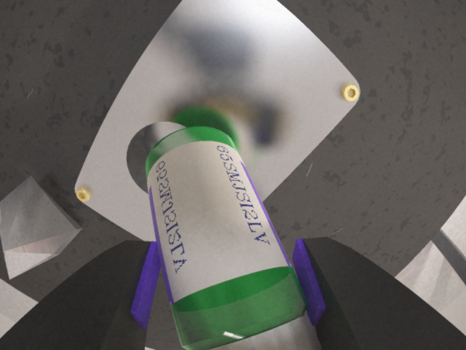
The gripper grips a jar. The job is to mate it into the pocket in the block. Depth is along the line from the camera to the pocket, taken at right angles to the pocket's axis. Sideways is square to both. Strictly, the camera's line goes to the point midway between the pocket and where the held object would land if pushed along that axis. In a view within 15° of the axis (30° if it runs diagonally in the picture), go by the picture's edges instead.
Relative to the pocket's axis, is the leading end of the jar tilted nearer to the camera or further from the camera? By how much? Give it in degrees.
14° nearer
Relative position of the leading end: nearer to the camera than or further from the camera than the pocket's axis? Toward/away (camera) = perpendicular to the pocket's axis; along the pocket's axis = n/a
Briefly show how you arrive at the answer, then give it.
Leading end at x=190, y=159, pocket at x=167, y=164
Gap along the axis ≈ 6.7 mm
Pushed straight in, it lands at x=192, y=151
Its miss has a component of 21.0 px nearer to the camera
Scale that way ≈ 2.38 px/mm
Offset = 21.0 / 2.38 = 8.8 mm
Final answer: nearer
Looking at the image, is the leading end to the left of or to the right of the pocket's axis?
right
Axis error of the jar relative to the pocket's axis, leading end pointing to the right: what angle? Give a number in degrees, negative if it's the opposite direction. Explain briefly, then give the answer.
Leading end at x=190, y=159
50 mm back along its center line: x=237, y=304
If it were straight, that would be at x=159, y=277
The difference has a component of 97.1 px to the right
At about 4.61 px/mm, that's 97.1 / 4.61 = 21.1 mm
Its back end leans asin(21.1 / 50) = 25° that way, so its leading end points to the left
Final answer: -25
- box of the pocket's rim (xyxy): [126, 121, 210, 200]
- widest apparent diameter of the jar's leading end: 79 px
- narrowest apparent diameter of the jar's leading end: 55 px
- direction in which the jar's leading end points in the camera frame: [-0.32, -0.74, 0.59]
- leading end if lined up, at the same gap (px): x=163, y=172
